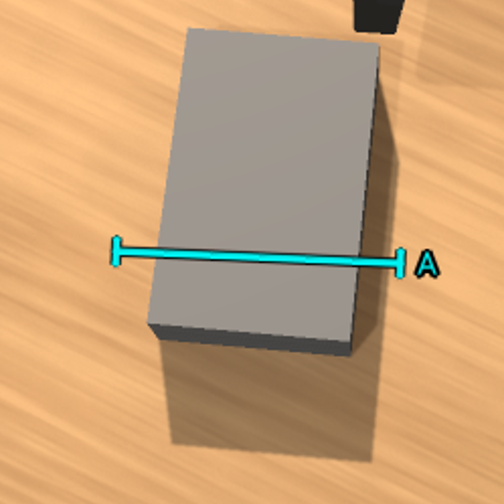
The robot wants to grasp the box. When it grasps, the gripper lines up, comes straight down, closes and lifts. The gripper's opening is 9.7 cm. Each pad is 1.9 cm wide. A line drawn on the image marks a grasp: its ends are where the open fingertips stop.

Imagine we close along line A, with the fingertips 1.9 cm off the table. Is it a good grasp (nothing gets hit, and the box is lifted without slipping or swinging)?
Yes
